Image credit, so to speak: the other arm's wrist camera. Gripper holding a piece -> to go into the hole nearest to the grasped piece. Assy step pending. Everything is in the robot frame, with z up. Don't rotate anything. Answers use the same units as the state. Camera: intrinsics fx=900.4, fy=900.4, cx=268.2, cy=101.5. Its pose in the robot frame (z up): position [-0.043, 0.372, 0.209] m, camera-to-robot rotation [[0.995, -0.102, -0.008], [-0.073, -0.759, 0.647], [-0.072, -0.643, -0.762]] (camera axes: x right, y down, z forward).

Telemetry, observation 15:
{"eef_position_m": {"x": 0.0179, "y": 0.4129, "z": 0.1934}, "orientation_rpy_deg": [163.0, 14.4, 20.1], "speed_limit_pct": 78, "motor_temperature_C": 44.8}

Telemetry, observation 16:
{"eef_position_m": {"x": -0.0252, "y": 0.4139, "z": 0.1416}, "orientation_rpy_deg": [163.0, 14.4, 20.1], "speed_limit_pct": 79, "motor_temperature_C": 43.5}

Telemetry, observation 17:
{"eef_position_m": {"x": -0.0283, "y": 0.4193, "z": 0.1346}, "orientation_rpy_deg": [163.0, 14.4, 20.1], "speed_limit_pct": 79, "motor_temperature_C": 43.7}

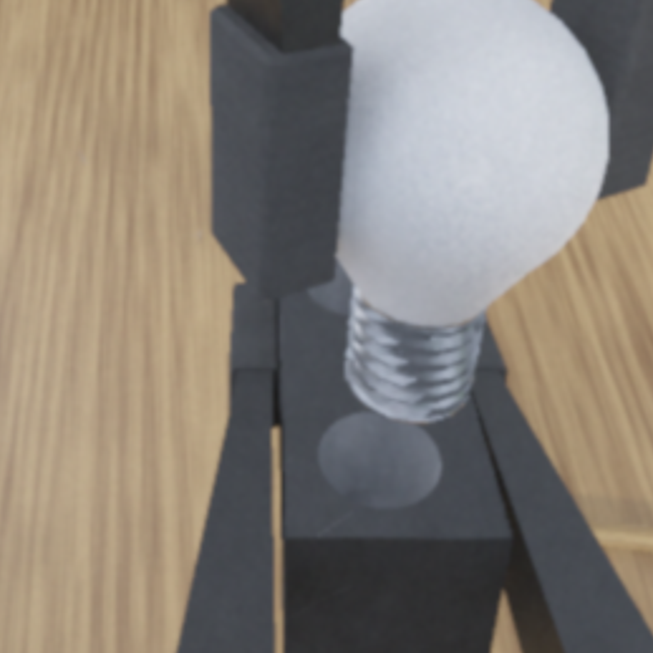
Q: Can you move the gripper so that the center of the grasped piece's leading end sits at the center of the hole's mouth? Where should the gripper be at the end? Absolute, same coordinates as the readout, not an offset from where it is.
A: {"x": -0.0316, "y": 0.4161, "z": 0.1196}
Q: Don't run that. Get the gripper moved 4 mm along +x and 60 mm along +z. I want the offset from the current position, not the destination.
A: {"x": 0.0040, "y": 0.0000, "z": 0.0600}
